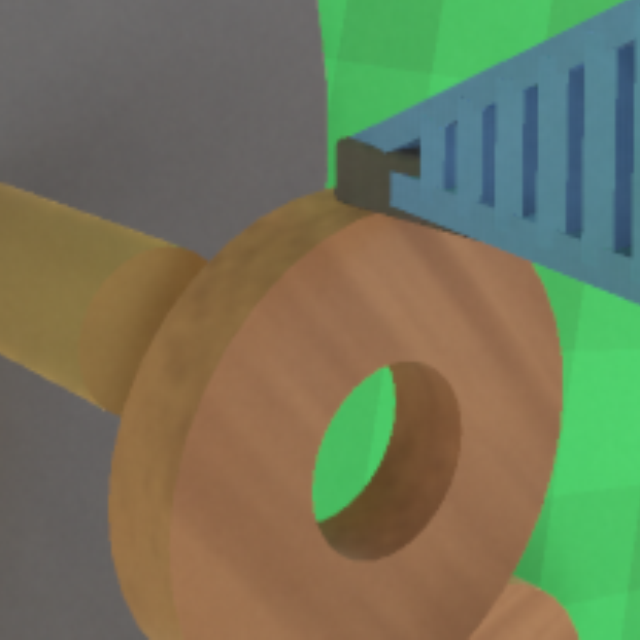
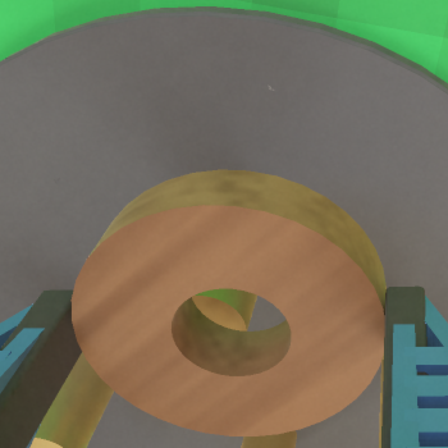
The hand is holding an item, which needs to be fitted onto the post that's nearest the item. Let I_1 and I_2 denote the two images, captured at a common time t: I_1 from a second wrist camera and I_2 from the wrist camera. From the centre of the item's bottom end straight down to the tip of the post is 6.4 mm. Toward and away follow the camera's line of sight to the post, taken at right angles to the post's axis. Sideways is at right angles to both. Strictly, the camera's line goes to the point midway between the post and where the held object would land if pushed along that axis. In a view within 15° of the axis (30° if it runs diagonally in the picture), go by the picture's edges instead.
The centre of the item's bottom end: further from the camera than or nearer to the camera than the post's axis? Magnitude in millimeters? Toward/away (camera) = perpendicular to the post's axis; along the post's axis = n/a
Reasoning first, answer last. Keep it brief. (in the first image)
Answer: The first image: leading end at [324, 428], post at [156, 331]
The second image: leading end at [244, 291], post at [204, 327]
Let g be the gap along the axis, d the offset away from the first image's camera, and s the offset downward in the first image
s ≈ 1.7 mm
In the first image it looks 18.4 mm out along the axis: 0.58 g + 0.81 d - 0.01 s = 18.4
In the second image it looks -7.2 mm out along the axis: 0.74 g - 0.67 d + 0.09 s = -7.2
Solving: g = 6.5 mm, d = 18.1 mm
Answer: 18.1 mm further

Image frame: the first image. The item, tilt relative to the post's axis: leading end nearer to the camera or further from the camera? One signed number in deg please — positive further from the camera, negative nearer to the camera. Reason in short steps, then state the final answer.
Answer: Leading end at [324, 428]
10 mm back along its center line: [393, 461]
If it were straight, that would be at [392, 459]
The difference has a component of 1.8 px further from the camera
At about 7.74 px/mm, that's 1.8 / 7.74 = 0.2 mm
Its tail end leans asin(0.2 / 10) = 1° that way, so its leading end points nearer to the camera
Answer: -1

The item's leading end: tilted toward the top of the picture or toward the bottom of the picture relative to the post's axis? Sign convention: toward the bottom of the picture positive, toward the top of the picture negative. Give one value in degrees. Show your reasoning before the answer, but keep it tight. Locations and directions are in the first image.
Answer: Leading end at [324, 428]
10 mm back along its center line: [393, 461]
If it were straight, that would be at [392, 459]
The difference has a component of 1.4 px toward the bottom of the picture
At about 11.76 px/mm, that's 1.4 / 11.76 = 0.1 mm
Its tail end leans asin(0.1 / 10) = 1° that way, so its leading end points toward the top of the picture
Answer: -1

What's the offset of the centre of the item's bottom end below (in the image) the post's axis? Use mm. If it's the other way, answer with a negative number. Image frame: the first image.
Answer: +1.7
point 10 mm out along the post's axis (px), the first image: [217, 359]
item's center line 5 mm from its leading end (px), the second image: [238, 312]
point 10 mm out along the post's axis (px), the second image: [187, 371]
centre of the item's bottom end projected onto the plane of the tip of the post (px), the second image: [252, 265]
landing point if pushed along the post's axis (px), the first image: [284, 410]

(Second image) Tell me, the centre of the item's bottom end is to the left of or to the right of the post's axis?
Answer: right

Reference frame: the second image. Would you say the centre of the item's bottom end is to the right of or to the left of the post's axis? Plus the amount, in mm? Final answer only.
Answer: 4.5 mm right

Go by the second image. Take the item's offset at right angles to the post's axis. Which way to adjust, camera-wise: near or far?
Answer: Far.

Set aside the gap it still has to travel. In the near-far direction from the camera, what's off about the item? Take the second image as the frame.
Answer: It's too near the camera.
